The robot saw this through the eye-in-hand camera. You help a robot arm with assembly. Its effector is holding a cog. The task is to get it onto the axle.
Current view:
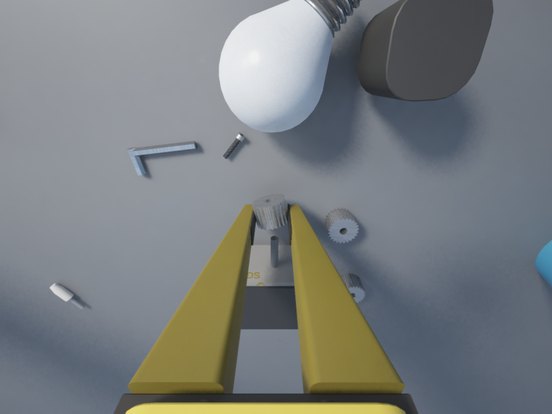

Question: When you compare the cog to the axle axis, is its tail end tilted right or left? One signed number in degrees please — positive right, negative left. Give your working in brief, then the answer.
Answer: Leading end at (273, 221)
10 mm back along its center line: (270, 209)
If it were straight, that would be at (273, 210)
The difference has a component of 3.2 px left
At about 1.35 px/mm, that's 3.2 / 1.35 = 2.4 mm
Its tail end leans asin(2.4 / 10) = 14° that way, so its leading end points right
Answer: -14

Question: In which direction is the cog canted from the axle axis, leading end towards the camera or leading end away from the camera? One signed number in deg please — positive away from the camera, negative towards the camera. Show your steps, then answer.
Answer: Leading end at (273, 221)
10 mm back along its center line: (270, 209)
If it were straight, that would be at (273, 210)
The difference has a component of 0.7 px away from the camera
At about 0.66 px/mm, that's 0.7 / 0.66 = 1.1 mm
Its tail end leans asin(1.1 / 10) = 6° that way, so its leading end points towards the camera
Answer: -6

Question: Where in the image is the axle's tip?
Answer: (274, 237)

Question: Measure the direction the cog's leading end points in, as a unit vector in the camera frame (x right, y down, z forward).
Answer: [0.23, 0.90, 0.38]

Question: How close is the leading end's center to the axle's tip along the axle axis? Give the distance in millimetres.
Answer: 12.7 mm

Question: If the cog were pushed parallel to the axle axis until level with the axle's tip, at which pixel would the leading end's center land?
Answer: (273, 235)

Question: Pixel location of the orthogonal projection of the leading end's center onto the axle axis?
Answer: (274, 223)

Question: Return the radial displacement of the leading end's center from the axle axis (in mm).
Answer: 3.4 mm
